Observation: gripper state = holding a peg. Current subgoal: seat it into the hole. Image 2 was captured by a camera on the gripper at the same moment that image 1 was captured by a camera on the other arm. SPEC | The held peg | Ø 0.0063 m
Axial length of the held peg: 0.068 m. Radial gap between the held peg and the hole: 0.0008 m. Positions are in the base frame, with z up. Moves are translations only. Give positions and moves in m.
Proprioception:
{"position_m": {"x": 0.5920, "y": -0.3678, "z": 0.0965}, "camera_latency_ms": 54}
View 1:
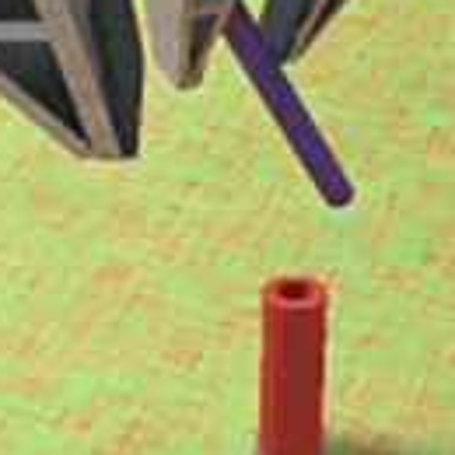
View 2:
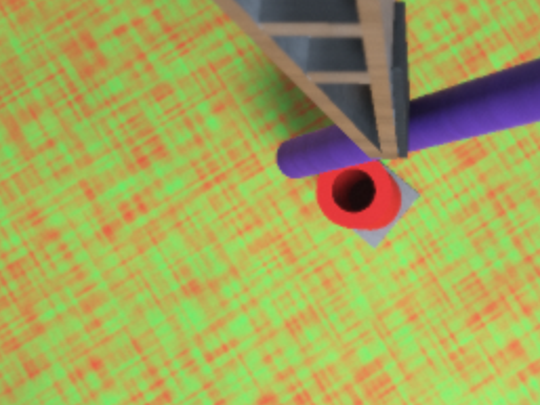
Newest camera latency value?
54 ms
